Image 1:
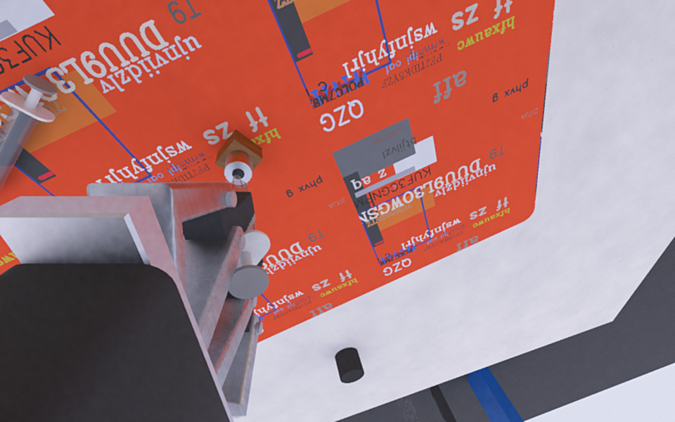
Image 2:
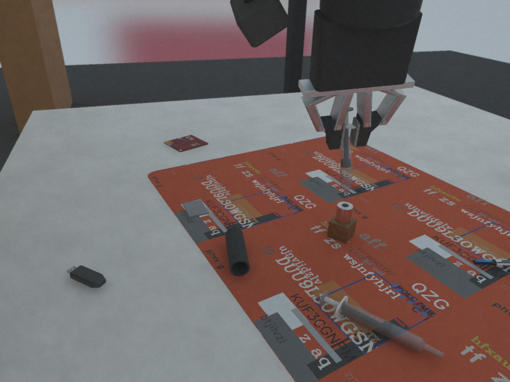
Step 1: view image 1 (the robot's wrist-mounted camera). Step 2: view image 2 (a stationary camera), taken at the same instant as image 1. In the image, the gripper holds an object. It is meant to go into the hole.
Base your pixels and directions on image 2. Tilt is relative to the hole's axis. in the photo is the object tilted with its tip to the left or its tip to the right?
right
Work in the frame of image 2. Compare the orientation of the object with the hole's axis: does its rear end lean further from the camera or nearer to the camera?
further
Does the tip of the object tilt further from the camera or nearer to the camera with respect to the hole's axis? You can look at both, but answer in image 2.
nearer
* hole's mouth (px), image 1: (238, 173)
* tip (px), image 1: (236, 178)
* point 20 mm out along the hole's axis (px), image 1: (236, 190)
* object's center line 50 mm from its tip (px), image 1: (241, 220)
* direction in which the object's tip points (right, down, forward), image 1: [-0.33, -0.46, 0.82]
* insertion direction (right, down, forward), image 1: [-0.24, -0.56, 0.79]
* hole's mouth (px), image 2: (345, 205)
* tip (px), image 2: (346, 200)
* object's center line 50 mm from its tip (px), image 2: (346, 152)
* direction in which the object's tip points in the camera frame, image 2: [0.09, 0.92, 0.39]
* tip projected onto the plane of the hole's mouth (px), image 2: (345, 205)
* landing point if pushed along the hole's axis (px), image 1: (237, 173)
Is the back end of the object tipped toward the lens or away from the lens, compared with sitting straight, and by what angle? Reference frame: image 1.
Toward the lens, 6.7°
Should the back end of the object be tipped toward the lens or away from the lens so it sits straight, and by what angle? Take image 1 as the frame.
Away from the lens, 6.7°
